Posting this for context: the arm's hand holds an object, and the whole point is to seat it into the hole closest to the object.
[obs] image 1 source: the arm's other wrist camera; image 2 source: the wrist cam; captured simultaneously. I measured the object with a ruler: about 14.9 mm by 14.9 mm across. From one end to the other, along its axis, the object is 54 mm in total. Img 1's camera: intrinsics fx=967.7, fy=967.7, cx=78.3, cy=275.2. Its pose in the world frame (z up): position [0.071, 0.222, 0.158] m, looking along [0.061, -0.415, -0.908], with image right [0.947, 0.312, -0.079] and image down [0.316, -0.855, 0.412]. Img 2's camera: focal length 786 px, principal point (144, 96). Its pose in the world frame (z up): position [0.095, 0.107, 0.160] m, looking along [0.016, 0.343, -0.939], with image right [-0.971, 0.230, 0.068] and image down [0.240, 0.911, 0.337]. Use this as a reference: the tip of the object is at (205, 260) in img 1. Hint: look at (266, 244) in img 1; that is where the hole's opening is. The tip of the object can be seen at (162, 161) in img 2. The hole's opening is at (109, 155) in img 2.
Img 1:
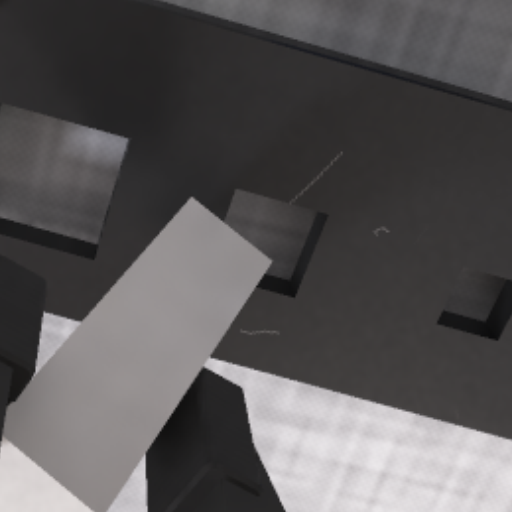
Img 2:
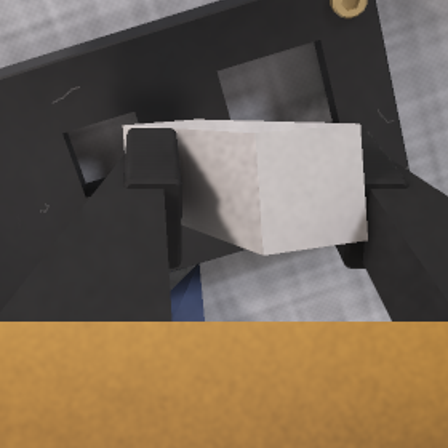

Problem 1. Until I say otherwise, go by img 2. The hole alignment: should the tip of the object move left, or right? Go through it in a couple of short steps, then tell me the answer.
Tip at (162, 161), hole at (109, 155)
Gap along the axis ≈ 11.7 mm
Pushed straight in, it lands at (157, 137)
Its miss has a component of 49.7 px right
Scale that way ≈ 4.9 px/mm
Offset = 49.7 / 4.9 = 10.1 mm
Final answer: left

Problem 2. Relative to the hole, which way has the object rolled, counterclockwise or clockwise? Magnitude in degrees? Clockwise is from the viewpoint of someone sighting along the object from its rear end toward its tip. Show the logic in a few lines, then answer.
Across its tip, its midline runs from (160, 122) to (165, 200)
Matched to the hole, that would run from (149, 124) to (175, 197)
So it's rolled about 17° clockwise
Final answer: clockwise, 17 degrees

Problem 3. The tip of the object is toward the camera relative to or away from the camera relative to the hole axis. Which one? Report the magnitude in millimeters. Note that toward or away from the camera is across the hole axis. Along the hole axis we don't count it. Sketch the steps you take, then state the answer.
Img 2: tip at (162, 161), hole at (109, 155)
Img 1: tip at (205, 260), hole at (266, 244)
Let g be the gap along the axis, d the offset away from img 2's camera, and s the offset to the right in img 2
s ≈ 10.1 mm
In img 2 it looks 1.8 mm out along the axis: 0.41 g + 0.91 d - 0.07 s = 1.8
In img 1 it looks 0.1 mm out along the axis: 0.39 g - 0.68 d - 0.61 s = 0.1
Solving: g = 11.7 mm, d = -2.5 mm
Final answer: toward, 2.5 mm

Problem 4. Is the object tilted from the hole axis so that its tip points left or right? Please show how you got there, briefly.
Tip at (162, 161)
50 mm back along its center line: (295, 184)
If it were straight, that would be at (197, 321)
The difference has a component of 115.2 px right
At about 7.7 px/mm, that's 115.2 / 7.7 = 15.0 mm
Its rear end leans asin(15.0 / 50) = 17° that way, so its tip points left
Final answer: left

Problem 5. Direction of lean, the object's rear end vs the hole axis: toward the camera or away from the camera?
toward

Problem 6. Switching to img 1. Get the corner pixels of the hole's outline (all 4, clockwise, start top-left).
(236, 188), (328, 214), (294, 298), (205, 273)

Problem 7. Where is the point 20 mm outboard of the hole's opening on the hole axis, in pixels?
(279, 298)

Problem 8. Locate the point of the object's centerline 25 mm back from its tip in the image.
(133, 353)

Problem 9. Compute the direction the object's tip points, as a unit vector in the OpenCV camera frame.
[0.47, -0.50, 0.73]

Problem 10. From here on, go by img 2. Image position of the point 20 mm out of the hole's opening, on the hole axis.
(112, 200)

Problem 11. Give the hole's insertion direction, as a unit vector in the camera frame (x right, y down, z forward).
[-0.07, -0.34, 0.94]

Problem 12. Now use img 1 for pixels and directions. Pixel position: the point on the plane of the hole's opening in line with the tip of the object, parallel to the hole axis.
(202, 231)

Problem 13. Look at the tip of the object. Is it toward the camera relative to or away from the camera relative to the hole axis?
toward
